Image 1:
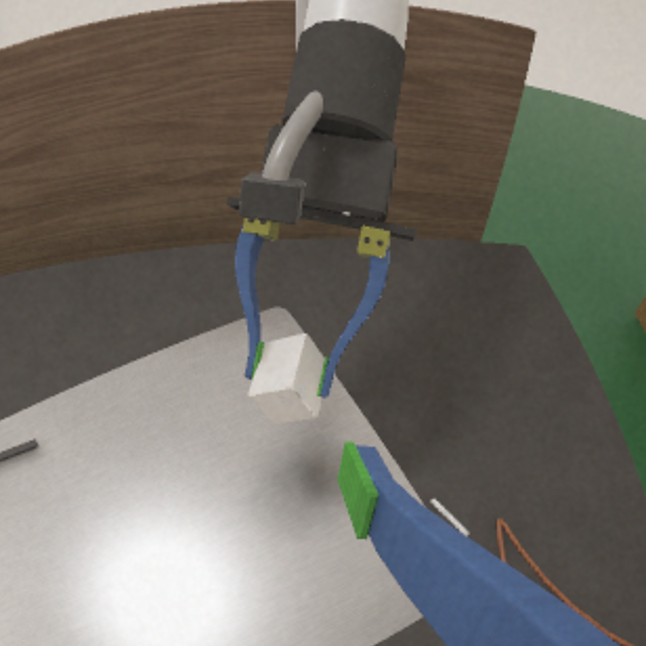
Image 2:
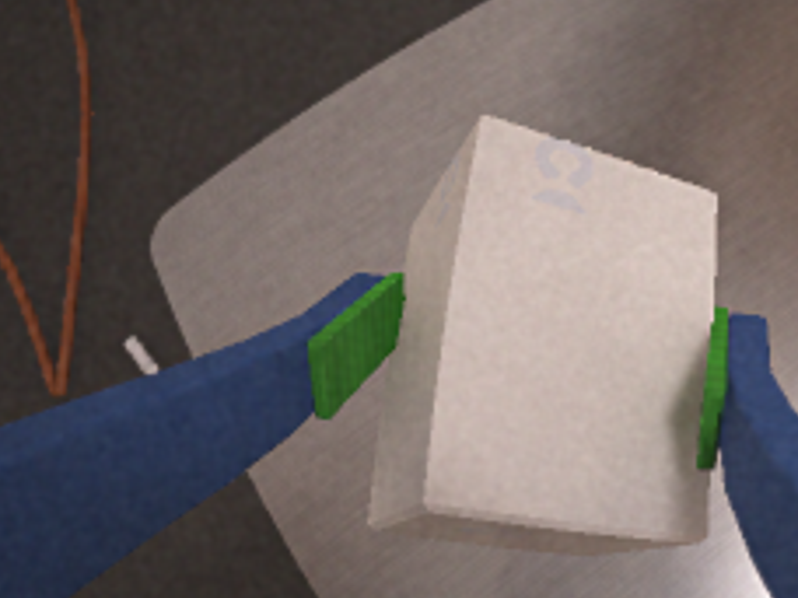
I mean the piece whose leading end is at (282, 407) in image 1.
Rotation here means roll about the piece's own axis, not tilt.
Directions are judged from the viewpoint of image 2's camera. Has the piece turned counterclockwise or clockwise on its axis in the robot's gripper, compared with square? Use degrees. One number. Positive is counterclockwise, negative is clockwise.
-31
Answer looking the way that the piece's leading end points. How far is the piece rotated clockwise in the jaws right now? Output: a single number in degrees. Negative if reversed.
31
